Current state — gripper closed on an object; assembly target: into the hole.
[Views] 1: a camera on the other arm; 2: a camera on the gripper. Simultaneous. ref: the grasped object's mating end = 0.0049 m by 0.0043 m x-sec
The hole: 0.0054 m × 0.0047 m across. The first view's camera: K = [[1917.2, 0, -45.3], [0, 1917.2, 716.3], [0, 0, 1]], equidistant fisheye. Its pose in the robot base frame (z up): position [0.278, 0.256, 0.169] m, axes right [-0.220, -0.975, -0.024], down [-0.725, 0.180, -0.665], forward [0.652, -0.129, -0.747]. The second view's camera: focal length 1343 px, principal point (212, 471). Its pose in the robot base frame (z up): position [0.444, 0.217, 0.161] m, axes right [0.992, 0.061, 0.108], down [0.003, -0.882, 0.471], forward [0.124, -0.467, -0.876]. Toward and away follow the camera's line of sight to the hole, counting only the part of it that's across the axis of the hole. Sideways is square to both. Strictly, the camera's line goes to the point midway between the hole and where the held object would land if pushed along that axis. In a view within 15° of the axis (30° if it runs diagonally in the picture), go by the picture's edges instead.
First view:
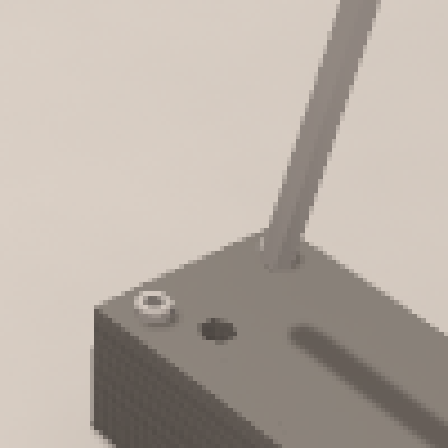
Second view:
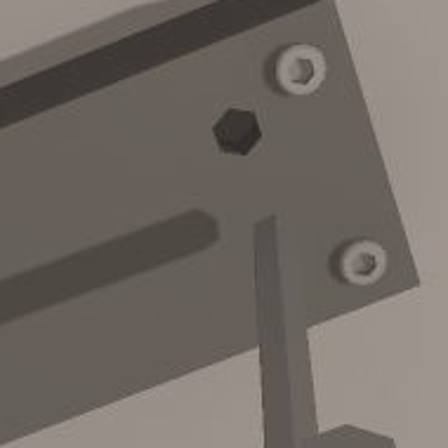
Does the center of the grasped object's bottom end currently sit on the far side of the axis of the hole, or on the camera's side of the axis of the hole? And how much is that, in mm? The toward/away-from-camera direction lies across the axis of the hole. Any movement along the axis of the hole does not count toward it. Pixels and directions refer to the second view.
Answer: 9.3 mm to the far side
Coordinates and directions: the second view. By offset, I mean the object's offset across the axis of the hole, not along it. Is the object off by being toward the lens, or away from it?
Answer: Away from the lens, 9.3 mm.
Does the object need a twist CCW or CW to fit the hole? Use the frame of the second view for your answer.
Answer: It needs a 20° twist CCW.
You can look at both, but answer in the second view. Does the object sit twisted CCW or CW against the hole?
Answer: It sits twisted 20° CW.
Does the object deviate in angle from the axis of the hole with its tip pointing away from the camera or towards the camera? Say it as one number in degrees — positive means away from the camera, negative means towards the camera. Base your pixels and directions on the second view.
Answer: -5
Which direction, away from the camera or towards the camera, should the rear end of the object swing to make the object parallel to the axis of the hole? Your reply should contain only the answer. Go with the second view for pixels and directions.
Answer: Towards
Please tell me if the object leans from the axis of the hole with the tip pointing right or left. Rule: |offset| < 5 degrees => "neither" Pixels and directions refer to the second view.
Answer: Right
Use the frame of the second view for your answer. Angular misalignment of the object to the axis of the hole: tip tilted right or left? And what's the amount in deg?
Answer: 9 degrees right
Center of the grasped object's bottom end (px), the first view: (275, 261)
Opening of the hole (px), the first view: (217, 330)
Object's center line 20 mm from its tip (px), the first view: (315, 137)
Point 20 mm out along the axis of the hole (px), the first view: (227, 201)
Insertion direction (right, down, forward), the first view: [0.02, 0.66, 0.75]
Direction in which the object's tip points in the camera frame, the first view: [-0.14, 0.61, 0.78]
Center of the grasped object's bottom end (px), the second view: (274, 233)
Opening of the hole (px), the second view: (237, 132)
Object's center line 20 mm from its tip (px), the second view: (282, 332)
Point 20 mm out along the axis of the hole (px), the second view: (264, 186)
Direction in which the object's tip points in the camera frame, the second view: [0.00, -0.60, 0.80]
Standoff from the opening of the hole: 7.2 mm
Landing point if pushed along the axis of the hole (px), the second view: (264, 212)
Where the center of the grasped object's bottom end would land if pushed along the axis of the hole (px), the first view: (270, 306)
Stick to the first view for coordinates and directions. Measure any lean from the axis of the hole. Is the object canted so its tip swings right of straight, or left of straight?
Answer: Left
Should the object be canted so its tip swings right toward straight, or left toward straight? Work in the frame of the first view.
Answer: Right
